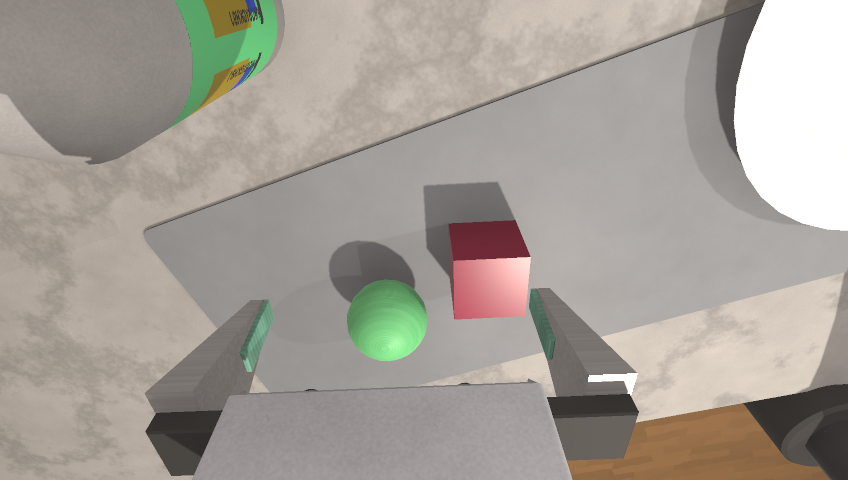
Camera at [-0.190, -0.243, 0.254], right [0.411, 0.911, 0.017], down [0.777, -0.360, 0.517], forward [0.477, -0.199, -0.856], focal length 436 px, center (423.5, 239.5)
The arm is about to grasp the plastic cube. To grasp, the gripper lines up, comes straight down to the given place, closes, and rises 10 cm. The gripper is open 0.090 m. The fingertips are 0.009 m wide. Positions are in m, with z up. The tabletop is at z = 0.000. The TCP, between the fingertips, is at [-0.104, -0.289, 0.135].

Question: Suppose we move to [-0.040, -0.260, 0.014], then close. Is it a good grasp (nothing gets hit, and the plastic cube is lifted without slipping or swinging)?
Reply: Yes.

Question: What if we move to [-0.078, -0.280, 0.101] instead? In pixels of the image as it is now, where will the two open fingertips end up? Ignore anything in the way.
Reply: [343, 292] and [549, 283]

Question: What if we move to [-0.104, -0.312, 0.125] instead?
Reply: [228, 311] and [465, 301]

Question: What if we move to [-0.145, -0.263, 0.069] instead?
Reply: [310, 119] and [523, 109]

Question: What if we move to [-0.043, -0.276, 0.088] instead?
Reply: [388, 325] and [568, 318]

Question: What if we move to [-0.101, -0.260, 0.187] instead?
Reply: [317, 420] and [701, 404]

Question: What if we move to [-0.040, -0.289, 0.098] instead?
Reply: [367, 350] and [551, 343]

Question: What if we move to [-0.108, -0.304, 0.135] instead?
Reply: [228, 313] and [483, 302]

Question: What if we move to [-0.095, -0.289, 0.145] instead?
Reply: [278, 346] and [543, 335]
